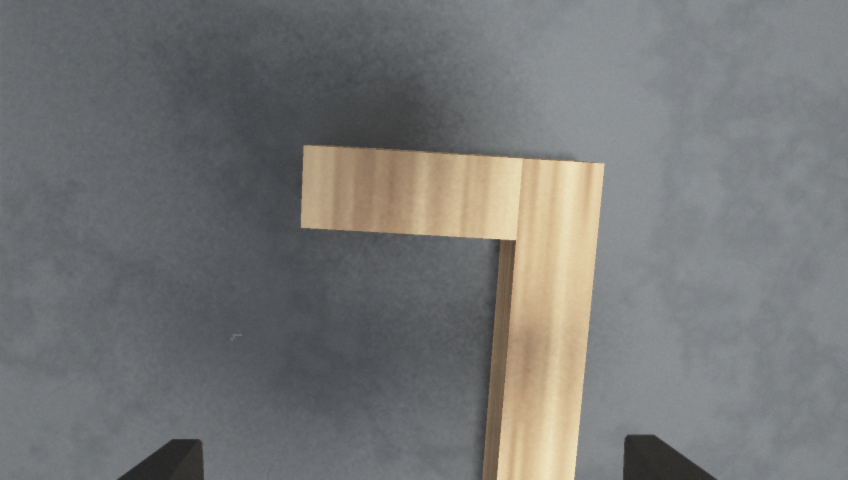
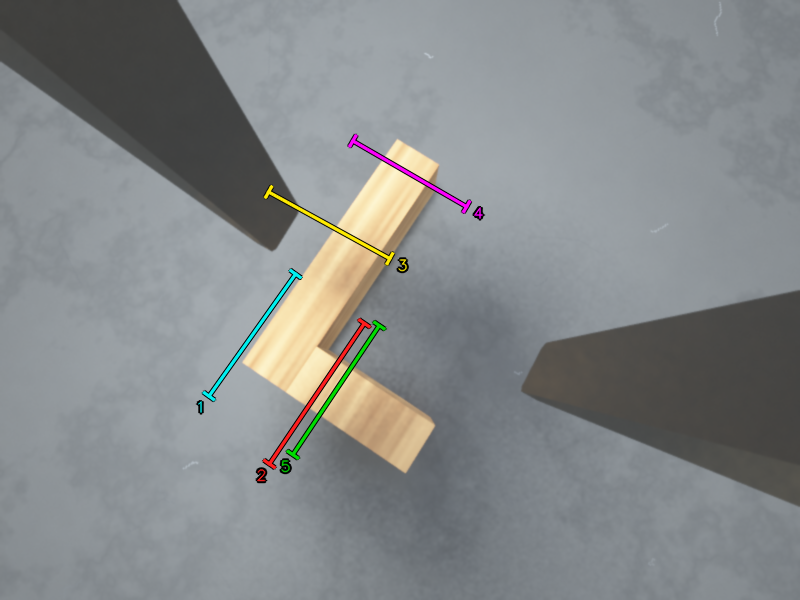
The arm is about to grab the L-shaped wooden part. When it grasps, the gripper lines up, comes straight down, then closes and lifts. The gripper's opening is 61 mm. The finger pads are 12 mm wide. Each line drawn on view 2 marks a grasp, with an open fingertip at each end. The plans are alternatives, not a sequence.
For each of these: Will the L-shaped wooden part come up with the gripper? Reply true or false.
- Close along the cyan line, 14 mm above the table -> false
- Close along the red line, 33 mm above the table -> false
